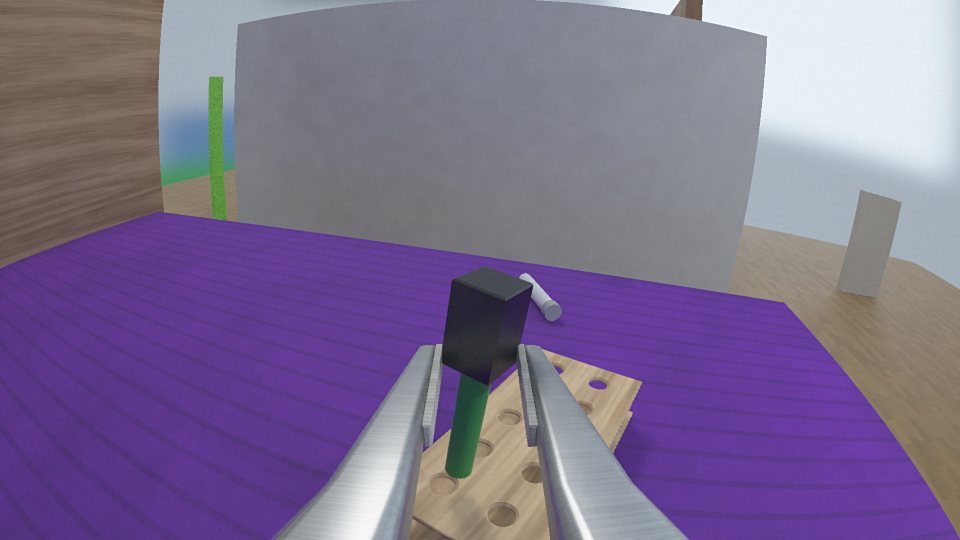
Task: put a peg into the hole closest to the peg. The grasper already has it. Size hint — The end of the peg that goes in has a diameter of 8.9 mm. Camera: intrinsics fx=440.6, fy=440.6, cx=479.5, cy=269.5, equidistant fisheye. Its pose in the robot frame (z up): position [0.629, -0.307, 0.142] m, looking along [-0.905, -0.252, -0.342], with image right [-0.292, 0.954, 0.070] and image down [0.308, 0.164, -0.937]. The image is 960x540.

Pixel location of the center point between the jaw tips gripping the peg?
(479, 353)
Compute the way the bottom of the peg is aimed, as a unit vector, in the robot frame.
[0.02, -0.09, -1.00]
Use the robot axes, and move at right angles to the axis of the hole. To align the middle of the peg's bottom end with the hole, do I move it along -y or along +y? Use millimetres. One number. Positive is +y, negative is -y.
-4.9
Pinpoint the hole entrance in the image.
(442, 483)
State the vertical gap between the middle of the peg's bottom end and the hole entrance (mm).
7.8 mm
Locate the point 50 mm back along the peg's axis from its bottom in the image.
(482, 342)
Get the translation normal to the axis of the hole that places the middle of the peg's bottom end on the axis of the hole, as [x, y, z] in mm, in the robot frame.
[0.8, -4.9, 0.0]
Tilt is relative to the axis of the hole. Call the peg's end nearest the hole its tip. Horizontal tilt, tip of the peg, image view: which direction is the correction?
Right
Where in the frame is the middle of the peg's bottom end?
(458, 470)
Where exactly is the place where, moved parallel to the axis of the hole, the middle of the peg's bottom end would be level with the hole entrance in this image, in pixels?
(457, 486)
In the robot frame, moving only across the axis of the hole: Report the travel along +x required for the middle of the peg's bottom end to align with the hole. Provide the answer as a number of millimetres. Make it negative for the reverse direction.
+0.8
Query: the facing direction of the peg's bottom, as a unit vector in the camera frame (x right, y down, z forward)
[-0.16, 0.92, 0.35]
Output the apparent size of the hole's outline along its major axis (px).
27 px
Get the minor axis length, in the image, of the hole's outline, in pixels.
19 px
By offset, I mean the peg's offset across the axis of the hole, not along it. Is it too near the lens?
Yes
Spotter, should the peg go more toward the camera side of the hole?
No
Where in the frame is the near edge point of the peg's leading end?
(457, 478)
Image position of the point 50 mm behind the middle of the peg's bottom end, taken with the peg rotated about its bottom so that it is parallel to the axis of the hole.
(466, 339)
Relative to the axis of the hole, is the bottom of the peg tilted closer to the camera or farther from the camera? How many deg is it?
Farther, 1°
